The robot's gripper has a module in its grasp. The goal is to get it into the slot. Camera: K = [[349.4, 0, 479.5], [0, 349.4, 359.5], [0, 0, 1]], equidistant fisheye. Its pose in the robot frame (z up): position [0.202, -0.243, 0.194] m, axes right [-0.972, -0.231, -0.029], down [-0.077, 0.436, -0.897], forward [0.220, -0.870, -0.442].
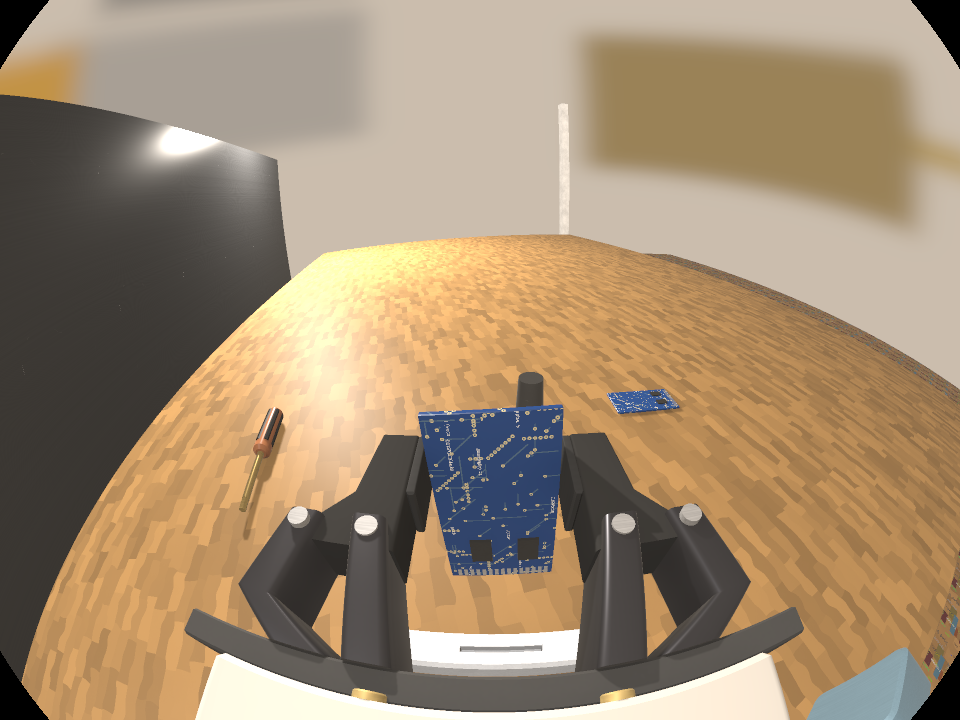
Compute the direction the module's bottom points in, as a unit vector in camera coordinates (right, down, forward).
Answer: [0.08, 0.93, 0.37]
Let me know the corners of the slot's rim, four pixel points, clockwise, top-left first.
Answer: [460, 646], [542, 645], [542, 650], [459, 651]
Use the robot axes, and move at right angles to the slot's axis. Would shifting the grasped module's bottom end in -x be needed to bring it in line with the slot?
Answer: yes
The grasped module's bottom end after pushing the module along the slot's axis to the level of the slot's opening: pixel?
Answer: [500, 619]
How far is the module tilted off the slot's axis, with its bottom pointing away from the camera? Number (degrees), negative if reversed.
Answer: -4
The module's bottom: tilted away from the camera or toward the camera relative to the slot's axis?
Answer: toward
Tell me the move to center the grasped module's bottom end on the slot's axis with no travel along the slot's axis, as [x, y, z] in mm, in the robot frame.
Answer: [-3.5, 14.2, 0.0]
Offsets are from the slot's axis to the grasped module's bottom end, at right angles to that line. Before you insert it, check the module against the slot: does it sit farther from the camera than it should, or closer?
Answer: Farther
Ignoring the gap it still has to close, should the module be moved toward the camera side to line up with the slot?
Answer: Yes
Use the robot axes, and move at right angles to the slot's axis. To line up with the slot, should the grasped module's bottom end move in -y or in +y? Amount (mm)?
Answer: +y, 14.2 mm
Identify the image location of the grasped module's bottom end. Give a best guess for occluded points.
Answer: [501, 573]
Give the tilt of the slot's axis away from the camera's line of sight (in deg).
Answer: 16°
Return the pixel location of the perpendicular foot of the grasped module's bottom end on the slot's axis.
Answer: [504, 611]
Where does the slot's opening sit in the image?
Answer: [501, 649]
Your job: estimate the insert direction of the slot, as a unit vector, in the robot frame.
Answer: [0.00, 0.00, -1.00]
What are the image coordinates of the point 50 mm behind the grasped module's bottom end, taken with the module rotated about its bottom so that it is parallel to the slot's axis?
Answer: [504, 470]
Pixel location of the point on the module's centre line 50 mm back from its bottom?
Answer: [493, 460]
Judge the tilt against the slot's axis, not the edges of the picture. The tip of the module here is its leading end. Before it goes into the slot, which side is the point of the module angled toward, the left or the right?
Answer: It's angled toward the right.
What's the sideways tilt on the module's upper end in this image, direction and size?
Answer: Left, 3°
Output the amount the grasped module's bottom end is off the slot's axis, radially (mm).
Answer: 14.6 mm
